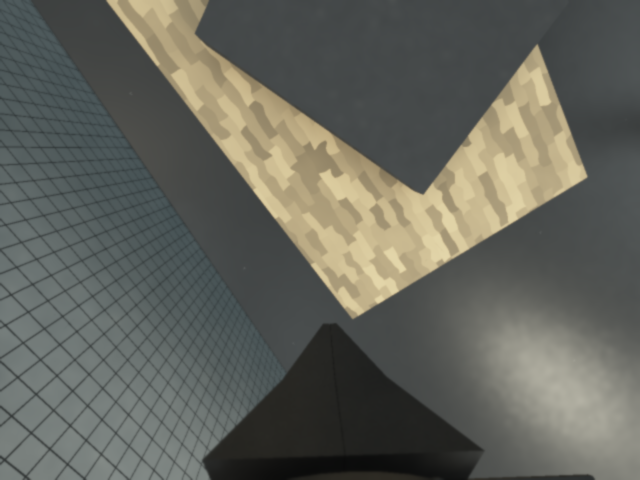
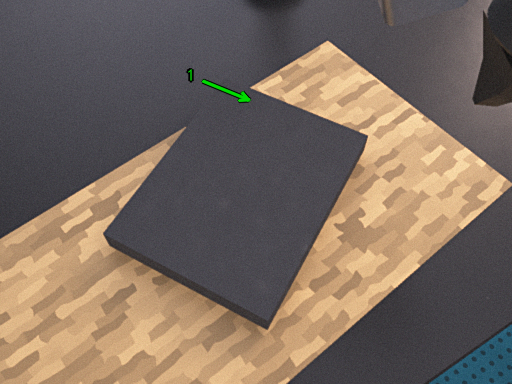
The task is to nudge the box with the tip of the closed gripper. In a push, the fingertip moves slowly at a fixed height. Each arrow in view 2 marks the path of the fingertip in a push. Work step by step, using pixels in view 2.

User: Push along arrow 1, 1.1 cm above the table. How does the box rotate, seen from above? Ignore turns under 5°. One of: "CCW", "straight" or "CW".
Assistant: Center of mass: (243, 188)
Path: (203, 81) to (248, 99)
Looking along the push, its line passes 10.2 cm left of the center of mass.
Pushing on the left turns it clockwise.
Answer: CW
